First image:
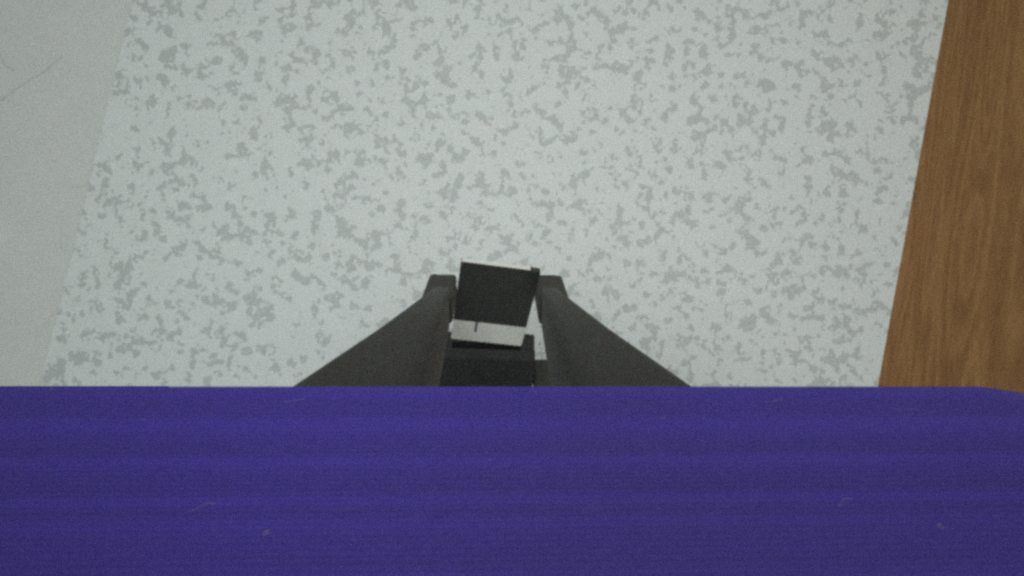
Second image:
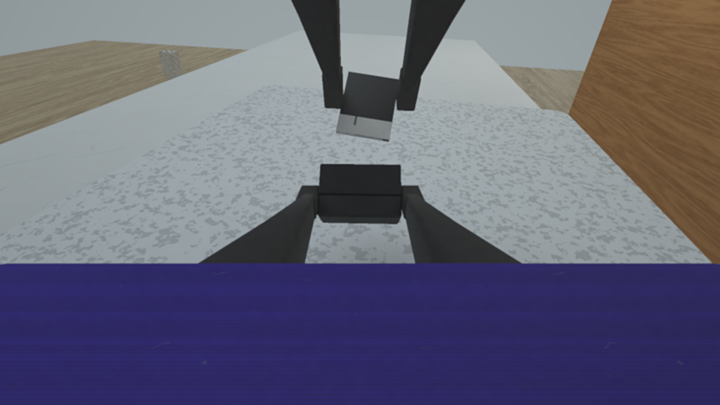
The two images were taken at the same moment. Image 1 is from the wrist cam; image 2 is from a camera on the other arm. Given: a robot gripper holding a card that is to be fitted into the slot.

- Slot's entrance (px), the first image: [486, 345]
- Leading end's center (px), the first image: [486, 340]
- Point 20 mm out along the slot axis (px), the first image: [486, 304]
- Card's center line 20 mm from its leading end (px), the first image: [495, 295]
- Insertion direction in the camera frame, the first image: [-0.03, 0.78, 0.62]
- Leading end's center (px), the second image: [362, 136]
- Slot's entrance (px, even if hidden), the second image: [360, 169]
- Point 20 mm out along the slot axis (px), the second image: [361, 130]
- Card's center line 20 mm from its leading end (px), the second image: [369, 98]
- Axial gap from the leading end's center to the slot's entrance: 0.012 m
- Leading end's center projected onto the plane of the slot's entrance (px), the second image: [361, 161]
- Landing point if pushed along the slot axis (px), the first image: [486, 364]
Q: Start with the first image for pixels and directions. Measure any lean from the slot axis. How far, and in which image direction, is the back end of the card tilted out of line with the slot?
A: 8.3° to the right
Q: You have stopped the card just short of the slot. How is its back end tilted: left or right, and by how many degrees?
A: Right, 8.3°
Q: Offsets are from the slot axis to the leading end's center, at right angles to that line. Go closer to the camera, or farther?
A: Farther.
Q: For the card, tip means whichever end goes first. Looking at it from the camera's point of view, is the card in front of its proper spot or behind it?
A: front
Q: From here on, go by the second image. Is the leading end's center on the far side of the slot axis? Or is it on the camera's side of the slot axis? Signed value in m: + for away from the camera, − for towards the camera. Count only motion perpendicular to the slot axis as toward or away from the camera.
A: -0.010
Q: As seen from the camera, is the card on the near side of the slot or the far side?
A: near
